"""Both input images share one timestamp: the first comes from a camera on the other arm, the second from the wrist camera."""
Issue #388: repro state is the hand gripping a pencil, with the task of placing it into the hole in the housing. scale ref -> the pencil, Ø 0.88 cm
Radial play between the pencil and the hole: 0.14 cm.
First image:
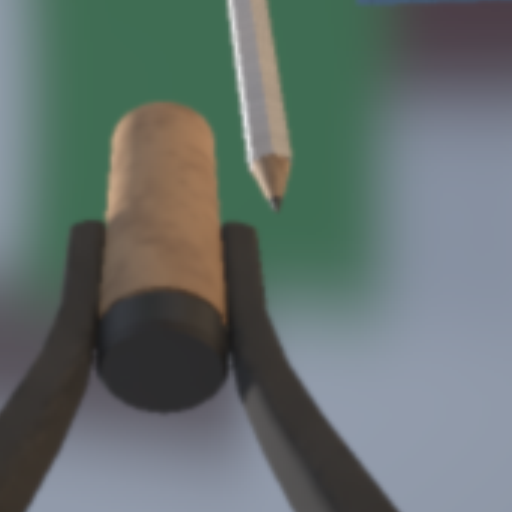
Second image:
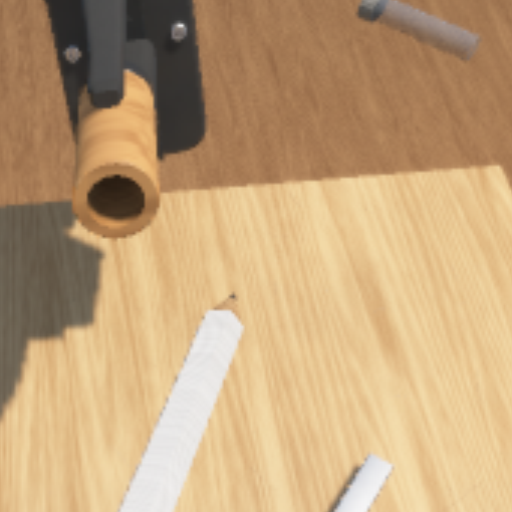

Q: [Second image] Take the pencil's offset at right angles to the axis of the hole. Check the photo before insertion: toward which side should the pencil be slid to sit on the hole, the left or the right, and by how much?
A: The left, 21.7 mm
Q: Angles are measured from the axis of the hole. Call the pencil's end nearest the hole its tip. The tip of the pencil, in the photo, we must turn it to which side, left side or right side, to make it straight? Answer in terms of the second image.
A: left
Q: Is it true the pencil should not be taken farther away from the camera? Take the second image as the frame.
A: Yes
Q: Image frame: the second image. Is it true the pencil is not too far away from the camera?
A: No
